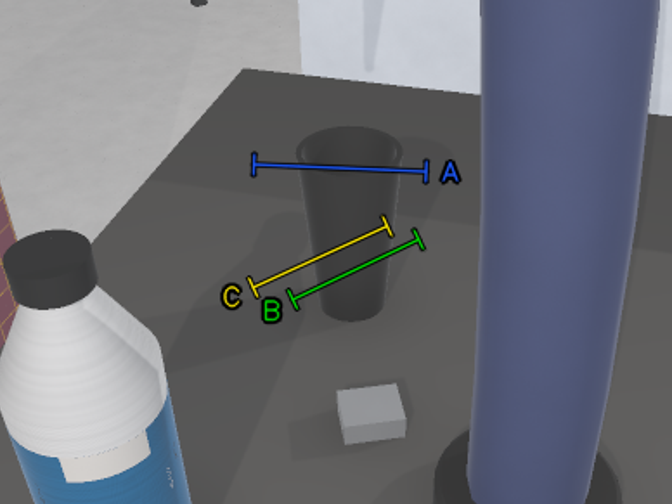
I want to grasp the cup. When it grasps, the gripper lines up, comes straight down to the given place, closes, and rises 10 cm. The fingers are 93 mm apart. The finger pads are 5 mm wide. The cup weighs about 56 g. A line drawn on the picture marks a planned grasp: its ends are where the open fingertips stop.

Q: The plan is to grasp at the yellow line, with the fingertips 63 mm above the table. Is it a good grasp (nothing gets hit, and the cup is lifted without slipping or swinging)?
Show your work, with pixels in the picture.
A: Open fingertips: (253, 287) and (387, 226)
Way in: a finger hits the cup at (392, 161).
Answer: No
